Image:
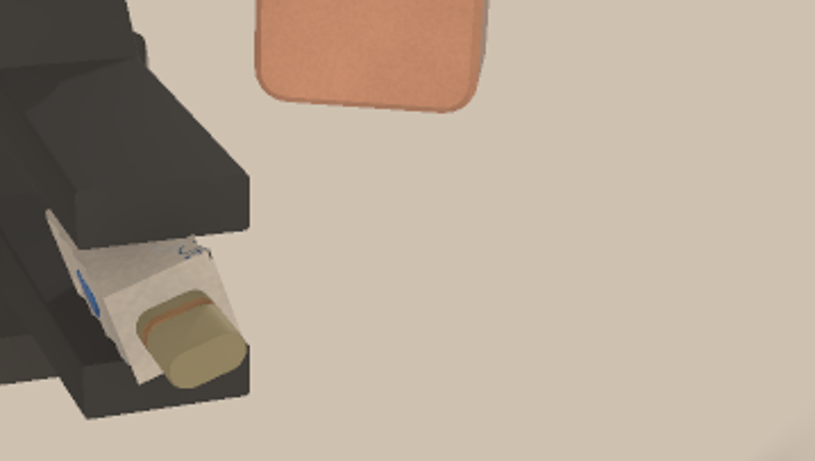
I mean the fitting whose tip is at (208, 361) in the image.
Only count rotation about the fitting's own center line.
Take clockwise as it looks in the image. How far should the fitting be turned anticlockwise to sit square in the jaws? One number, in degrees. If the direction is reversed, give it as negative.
-19
